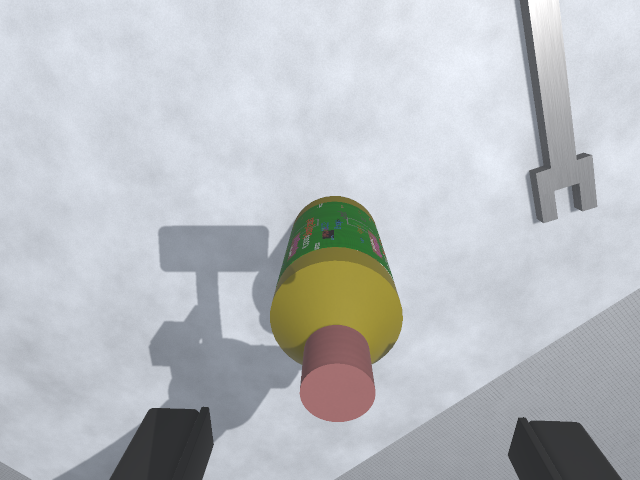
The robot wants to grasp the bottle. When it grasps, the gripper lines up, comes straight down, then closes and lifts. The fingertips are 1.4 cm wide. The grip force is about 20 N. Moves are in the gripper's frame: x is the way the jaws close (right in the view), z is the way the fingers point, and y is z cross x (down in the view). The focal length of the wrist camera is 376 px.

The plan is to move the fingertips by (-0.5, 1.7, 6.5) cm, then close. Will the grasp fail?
No
